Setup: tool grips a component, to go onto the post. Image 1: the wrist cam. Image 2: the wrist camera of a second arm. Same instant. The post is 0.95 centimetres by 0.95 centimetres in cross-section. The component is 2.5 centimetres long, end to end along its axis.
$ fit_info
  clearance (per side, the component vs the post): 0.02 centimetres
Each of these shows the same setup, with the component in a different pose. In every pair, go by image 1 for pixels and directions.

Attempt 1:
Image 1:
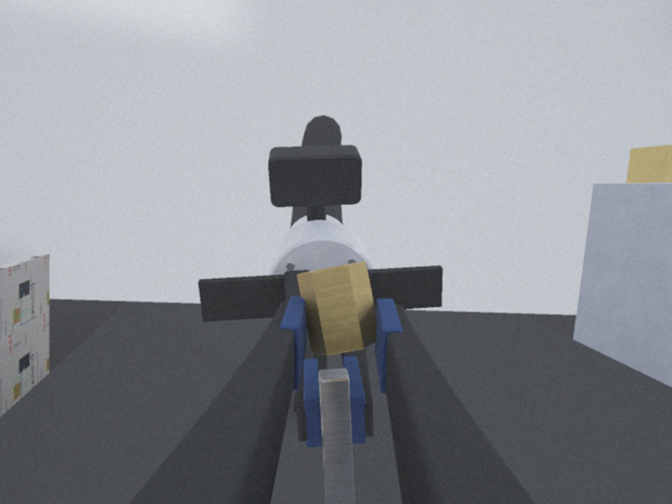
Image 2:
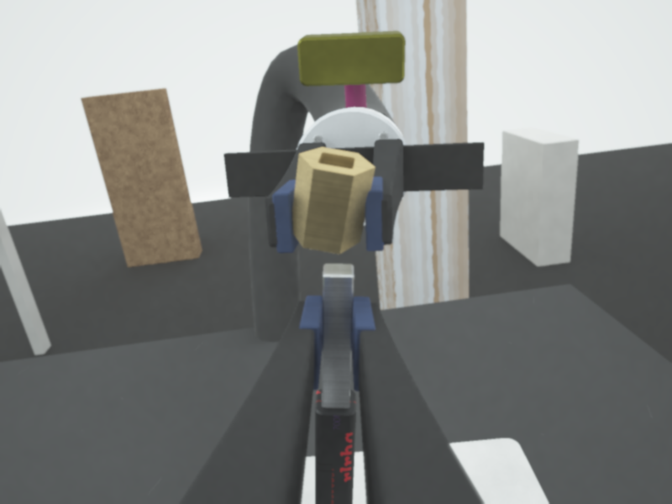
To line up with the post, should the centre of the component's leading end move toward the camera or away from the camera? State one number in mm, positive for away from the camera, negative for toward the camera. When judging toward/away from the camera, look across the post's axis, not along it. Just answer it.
+2.3
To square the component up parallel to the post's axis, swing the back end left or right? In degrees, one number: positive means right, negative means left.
+8.0
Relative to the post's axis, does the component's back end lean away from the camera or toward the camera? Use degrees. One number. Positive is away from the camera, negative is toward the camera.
+8.4

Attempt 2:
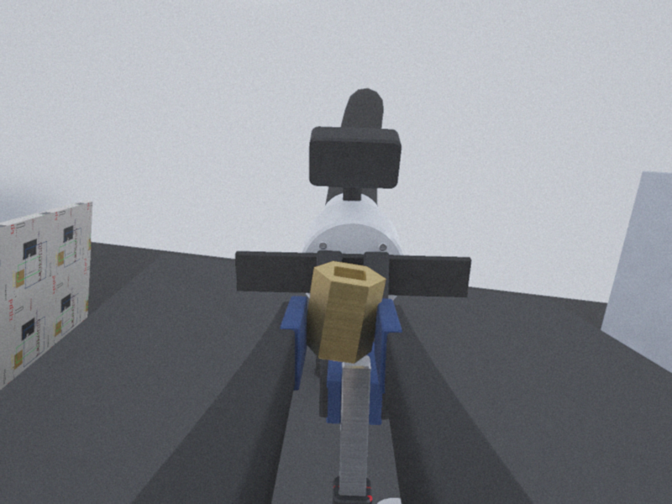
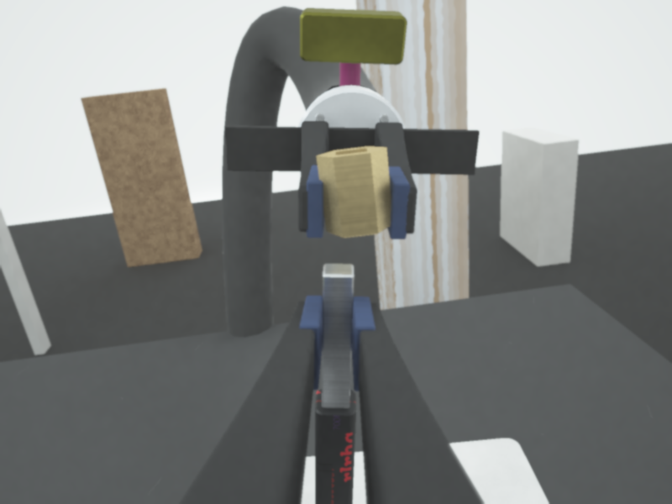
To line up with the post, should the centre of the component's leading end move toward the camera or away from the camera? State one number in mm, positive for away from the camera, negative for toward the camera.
+11.6
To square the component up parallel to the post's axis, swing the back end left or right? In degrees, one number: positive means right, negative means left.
-7.9
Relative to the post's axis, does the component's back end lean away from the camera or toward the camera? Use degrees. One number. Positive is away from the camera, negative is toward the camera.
-3.5
